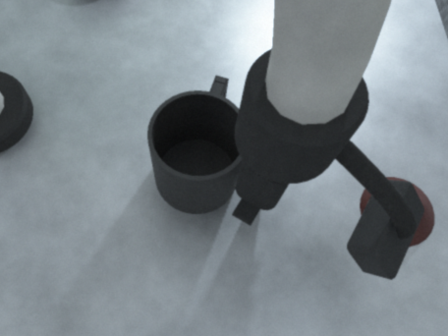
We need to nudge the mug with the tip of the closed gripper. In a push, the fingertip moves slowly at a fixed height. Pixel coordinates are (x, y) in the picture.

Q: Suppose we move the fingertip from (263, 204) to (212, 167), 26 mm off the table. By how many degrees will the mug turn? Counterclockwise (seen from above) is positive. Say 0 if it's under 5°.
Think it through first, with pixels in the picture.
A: In the picture, it goes mostly left.
The center of mass is at (199, 153). Projected to the push's height, it's at (198, 157).
The push's line passes through the center of mass.
Pushing left, through the center of mass, slides it with almost no turn.
Answer: 0
